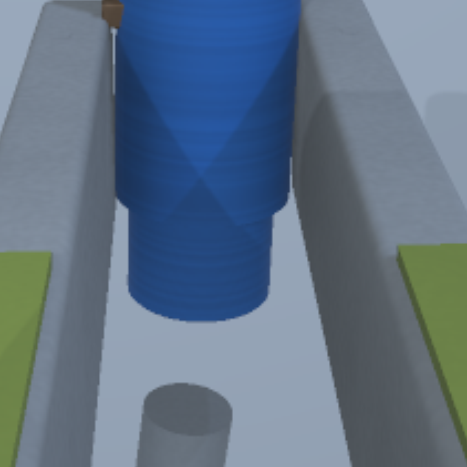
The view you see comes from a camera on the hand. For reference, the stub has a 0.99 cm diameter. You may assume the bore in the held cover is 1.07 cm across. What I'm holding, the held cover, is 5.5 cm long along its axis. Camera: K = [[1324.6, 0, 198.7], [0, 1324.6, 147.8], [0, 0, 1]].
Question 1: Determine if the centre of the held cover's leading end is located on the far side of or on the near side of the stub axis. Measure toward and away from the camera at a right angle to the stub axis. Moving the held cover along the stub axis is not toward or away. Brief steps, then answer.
Leading end at [198, 288], stub at [188, 408]
Gap along the axis ≈ 12.3 mm
Pushed straight on, it lands at [185, 382]
Its miss has a component of 25.6 px to the far side
Scale that way ≈ 5.08 px/mm
Offset = 25.6 / 5.08 = 5.0 mm
So: far side
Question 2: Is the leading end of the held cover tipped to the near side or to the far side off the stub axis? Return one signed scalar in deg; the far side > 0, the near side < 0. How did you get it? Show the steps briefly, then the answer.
Leading end at [198, 288]
30 mm back along its center line: [207, 25]
If it were straight, that would be at [234, 29]
The difference has a component of 1.7 px to the far side
At about 3.08 px/mm, that's 1.7 / 3.08 = 0.6 mm
Its back end leans asin(0.6 / 30) = 1° that way, so its leading end points to the near side
So: -1
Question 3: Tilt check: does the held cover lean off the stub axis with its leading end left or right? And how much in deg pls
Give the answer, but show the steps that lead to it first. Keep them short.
Leading end at [198, 288]
30 mm back along its center line: [207, 25]
If it were straight, that would be at [234, 29]
The difference has a component of 27.1 px left
At about 9.91 px/mm, that's 27.1 / 9.91 = 2.7 mm
Its back end leans asin(2.7 / 30) = 5° that way, so its leading end points right
So: right, 5°
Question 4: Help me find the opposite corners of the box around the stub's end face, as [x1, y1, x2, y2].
[143, 383, 232, 435]
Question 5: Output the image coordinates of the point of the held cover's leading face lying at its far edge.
[203, 256]
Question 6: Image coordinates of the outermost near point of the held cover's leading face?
[193, 323]
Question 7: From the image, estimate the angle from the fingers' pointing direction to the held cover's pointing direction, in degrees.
90°
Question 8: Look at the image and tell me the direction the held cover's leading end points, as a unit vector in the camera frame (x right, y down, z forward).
[-0.03, 0.93, 0.38]
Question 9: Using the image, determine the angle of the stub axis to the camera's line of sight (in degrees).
56°
